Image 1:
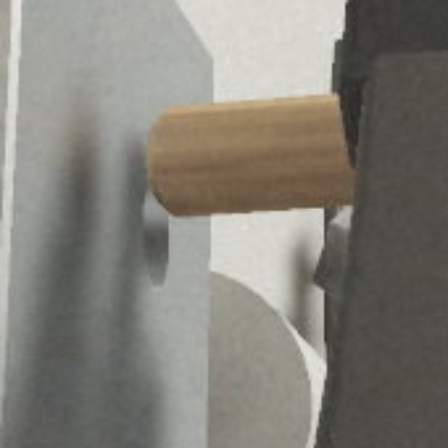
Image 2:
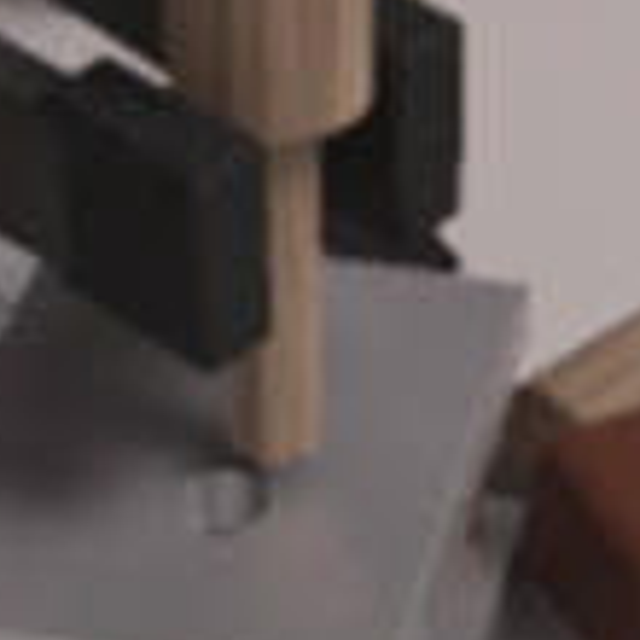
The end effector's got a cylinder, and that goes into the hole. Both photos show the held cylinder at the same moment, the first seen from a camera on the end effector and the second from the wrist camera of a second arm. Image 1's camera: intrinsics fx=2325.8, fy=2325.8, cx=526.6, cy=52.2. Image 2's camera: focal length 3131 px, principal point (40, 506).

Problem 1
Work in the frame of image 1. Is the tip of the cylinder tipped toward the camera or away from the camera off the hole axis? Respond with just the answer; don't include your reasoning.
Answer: away
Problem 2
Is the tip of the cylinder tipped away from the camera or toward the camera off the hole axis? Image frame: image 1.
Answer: away
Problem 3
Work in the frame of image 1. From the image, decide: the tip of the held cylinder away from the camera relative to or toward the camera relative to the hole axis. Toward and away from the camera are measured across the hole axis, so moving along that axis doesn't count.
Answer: toward
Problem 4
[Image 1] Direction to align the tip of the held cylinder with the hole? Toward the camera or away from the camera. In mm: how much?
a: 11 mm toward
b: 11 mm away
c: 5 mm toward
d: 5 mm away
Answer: d
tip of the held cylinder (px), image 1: (162, 162)
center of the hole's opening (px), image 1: (156, 232)
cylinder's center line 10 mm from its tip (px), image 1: (306, 152)
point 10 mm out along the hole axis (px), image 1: (301, 226)
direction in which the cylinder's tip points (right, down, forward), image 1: [-0.97, 0.08, 0.21]
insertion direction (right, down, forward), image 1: [-1.00, 0.05, 0.06]
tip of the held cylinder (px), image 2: (276, 445)
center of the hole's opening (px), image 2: (220, 502)
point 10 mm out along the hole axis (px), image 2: (213, 409)
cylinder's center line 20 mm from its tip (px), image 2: (271, 231)
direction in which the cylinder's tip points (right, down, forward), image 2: [0.06, 0.84, 0.54]
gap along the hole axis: 2 mm
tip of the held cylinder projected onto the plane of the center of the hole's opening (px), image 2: (277, 461)
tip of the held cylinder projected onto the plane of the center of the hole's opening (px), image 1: (137, 163)
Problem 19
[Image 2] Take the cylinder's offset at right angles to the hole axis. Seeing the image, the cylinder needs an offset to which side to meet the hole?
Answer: The left
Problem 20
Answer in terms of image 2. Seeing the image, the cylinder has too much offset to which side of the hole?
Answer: The right
